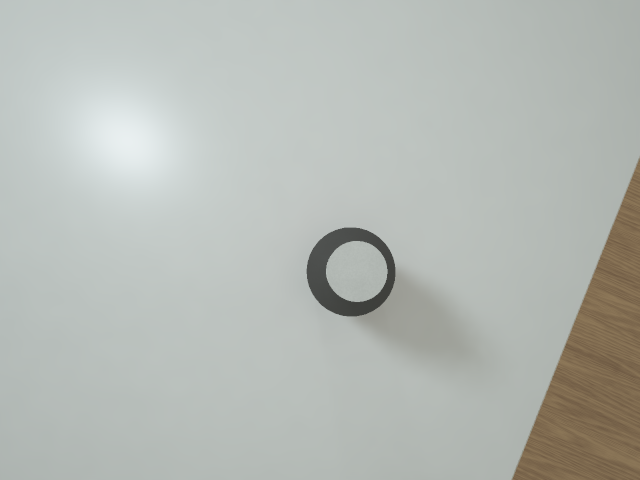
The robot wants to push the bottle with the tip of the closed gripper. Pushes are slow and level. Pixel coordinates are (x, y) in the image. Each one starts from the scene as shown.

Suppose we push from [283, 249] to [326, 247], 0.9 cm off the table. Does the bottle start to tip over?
No.

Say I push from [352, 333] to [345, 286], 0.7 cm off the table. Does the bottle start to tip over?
No
